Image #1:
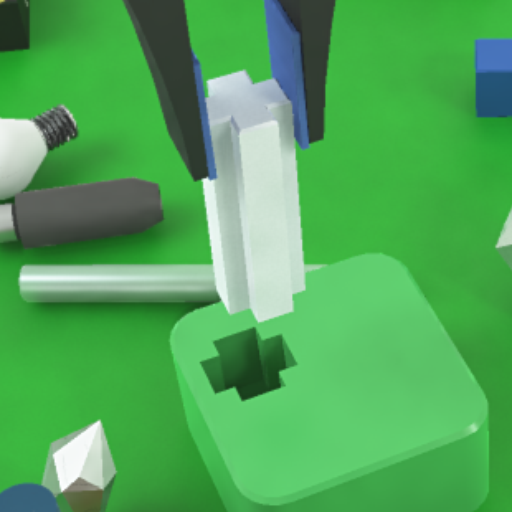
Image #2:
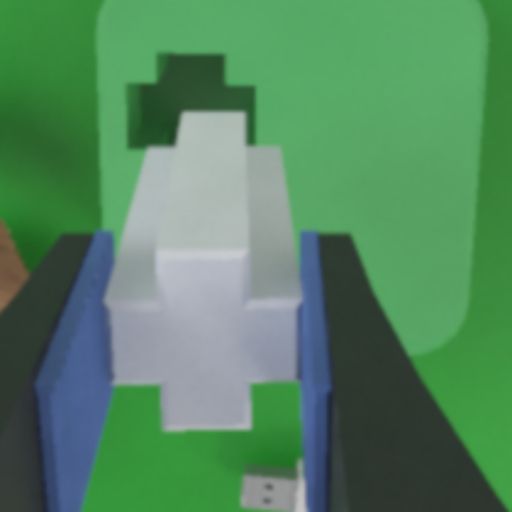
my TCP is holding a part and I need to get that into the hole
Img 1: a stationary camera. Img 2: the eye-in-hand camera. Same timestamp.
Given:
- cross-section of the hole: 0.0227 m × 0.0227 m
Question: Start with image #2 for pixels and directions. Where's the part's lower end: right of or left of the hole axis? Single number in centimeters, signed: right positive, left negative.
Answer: 0.54

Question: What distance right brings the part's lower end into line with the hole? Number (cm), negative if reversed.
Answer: -0.54

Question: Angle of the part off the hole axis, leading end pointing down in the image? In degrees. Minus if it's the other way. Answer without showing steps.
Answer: -1

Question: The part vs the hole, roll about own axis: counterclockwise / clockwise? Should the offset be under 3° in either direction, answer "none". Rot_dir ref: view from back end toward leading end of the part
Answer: none

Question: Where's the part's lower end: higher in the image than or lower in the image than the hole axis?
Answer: Lower
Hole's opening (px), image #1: [248, 363]
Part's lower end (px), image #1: [261, 291]
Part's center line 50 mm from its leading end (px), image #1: [246, 140]
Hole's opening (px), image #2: [191, 118]
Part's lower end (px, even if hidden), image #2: [214, 174]
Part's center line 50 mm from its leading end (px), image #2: [207, 299]
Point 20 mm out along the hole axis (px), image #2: [182, 145]
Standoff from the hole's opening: 2.72 cm
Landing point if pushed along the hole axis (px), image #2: [222, 133]
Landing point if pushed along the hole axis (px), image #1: [272, 363]
